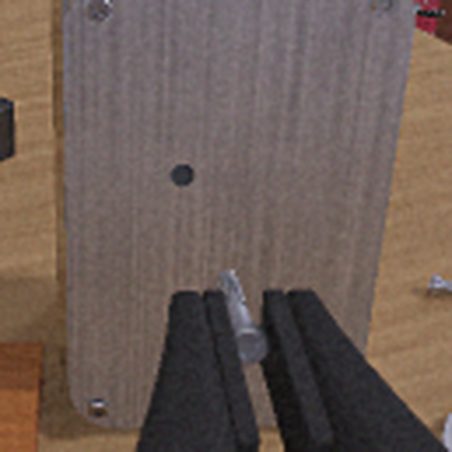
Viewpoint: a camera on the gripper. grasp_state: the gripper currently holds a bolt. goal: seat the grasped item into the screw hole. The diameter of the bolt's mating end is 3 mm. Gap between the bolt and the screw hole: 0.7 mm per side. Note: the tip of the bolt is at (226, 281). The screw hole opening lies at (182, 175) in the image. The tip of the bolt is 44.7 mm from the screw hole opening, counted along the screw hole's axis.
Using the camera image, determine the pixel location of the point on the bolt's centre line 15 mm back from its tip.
(243, 336)

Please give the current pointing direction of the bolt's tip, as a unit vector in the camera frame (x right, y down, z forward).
[0.04, -0.32, 0.95]

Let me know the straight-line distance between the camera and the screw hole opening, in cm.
17.6 cm

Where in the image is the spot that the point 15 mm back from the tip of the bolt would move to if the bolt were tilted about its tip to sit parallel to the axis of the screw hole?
(247, 354)

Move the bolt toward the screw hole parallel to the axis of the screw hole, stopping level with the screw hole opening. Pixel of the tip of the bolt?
(184, 130)

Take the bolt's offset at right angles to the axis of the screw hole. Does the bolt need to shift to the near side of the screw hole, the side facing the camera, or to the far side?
far

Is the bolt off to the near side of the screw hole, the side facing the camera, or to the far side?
near

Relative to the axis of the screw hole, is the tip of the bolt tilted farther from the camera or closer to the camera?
farther

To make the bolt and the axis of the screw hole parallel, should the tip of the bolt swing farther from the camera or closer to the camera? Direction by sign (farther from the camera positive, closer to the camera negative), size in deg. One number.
-9.7

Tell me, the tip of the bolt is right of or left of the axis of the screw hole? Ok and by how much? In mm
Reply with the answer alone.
right, 2 mm

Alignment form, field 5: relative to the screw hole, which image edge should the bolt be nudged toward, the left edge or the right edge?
Left edge
